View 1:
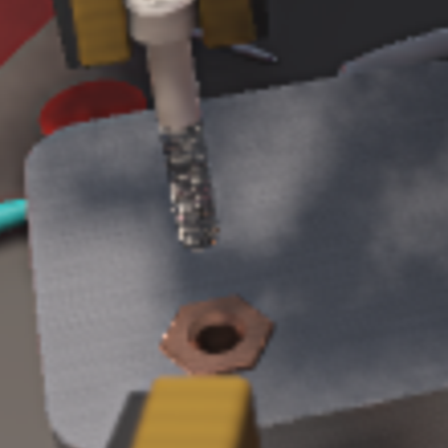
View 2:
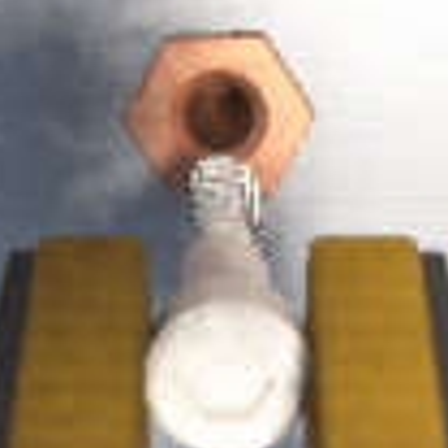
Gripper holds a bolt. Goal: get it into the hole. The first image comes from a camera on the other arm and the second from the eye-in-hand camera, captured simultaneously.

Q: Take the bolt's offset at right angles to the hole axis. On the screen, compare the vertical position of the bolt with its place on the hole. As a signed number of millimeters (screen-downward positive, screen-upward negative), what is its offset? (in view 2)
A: +1.9 mm
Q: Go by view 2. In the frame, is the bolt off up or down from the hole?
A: down
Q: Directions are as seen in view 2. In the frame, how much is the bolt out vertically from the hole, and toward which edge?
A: 1.9 mm, toward the bottom edge
